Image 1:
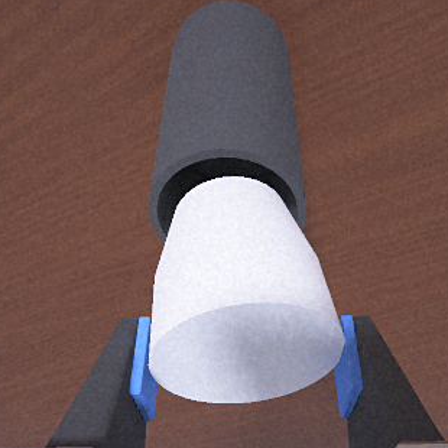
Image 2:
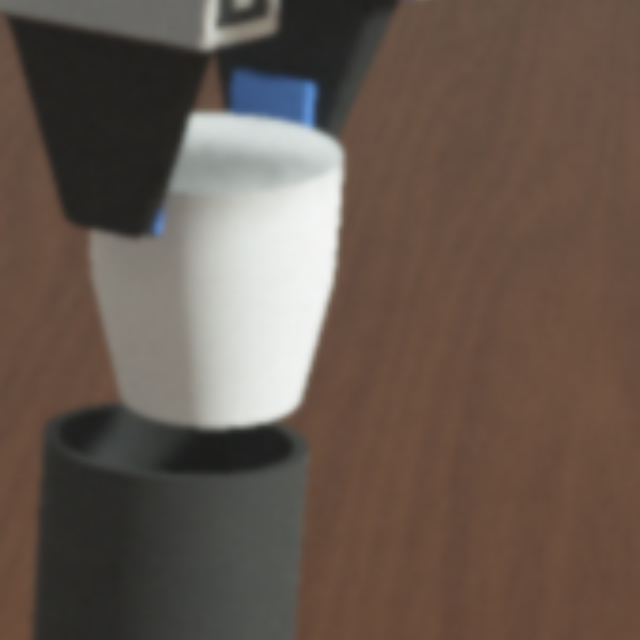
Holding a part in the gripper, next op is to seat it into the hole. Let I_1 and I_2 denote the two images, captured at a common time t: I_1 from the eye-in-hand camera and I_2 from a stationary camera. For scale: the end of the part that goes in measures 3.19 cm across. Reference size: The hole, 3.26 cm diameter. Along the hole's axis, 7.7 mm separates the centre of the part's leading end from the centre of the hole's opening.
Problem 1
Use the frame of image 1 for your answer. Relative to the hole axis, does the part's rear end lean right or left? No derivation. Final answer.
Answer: right
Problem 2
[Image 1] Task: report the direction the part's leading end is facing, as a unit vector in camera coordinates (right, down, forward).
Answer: [-0.13, -0.83, 0.54]
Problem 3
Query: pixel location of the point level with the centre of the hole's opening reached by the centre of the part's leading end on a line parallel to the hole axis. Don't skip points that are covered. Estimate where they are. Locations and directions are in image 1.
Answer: (231, 198)
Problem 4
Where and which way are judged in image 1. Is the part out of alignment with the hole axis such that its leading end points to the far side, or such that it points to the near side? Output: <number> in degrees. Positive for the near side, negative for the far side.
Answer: -0.5
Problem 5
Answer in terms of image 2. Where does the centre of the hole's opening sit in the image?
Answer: (175, 438)
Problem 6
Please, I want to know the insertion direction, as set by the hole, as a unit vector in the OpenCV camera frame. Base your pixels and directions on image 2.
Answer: [-0.05, 0.94, 0.32]
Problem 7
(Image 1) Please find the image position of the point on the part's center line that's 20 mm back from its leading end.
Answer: (240, 297)
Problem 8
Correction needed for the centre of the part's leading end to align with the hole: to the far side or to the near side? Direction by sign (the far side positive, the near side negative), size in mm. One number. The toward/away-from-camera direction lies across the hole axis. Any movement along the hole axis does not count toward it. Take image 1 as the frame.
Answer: +5.6
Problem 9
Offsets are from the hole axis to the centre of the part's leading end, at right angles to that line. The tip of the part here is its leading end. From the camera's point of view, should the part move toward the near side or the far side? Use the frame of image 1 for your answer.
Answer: Toward the far side.
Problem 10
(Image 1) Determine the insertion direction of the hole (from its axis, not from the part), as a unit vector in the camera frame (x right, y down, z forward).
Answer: [-0.02, -0.84, 0.54]
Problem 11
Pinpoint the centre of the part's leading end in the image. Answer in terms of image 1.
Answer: (230, 223)
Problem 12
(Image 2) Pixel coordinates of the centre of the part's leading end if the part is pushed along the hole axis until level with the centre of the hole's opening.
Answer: (206, 448)
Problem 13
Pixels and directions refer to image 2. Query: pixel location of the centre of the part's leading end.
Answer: (209, 394)
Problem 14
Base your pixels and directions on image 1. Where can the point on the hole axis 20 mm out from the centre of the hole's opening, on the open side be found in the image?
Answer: (226, 285)
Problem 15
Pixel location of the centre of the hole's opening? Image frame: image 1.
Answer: (228, 217)
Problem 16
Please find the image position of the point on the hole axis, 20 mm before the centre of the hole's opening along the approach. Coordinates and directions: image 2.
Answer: (185, 297)
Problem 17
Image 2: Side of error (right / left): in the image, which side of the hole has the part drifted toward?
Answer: Right
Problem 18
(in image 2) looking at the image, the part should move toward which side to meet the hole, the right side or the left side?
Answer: the left side
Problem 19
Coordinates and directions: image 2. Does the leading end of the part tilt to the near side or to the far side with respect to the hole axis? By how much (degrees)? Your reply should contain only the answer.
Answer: 5.0 degrees to the far side
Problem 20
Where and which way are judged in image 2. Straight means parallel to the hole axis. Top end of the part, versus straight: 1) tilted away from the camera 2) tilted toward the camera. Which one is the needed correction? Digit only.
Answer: 1
